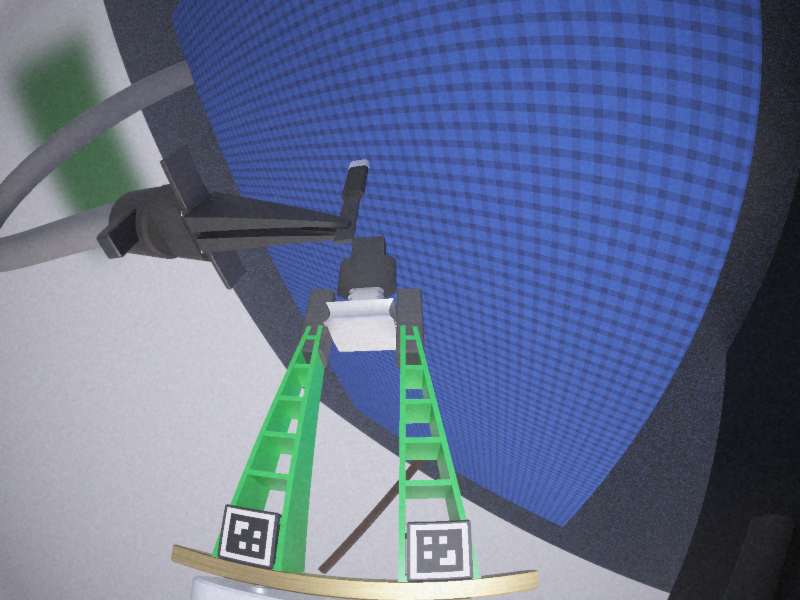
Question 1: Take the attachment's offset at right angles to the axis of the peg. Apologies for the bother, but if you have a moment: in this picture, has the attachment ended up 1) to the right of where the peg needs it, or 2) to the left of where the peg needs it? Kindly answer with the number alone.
1
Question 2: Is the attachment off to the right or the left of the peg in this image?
The right
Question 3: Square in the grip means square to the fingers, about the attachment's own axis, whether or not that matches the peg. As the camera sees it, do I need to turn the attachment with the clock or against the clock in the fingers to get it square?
with
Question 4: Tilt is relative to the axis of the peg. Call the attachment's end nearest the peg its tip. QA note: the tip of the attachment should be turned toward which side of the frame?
Right
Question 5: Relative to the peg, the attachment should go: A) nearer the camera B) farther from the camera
B
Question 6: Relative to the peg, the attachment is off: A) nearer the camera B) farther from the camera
A
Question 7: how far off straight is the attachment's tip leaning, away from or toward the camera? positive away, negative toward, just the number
-11°
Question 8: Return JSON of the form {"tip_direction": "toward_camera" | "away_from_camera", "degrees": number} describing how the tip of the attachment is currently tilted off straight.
{"tip_direction": "toward_camera", "degrees": 11}
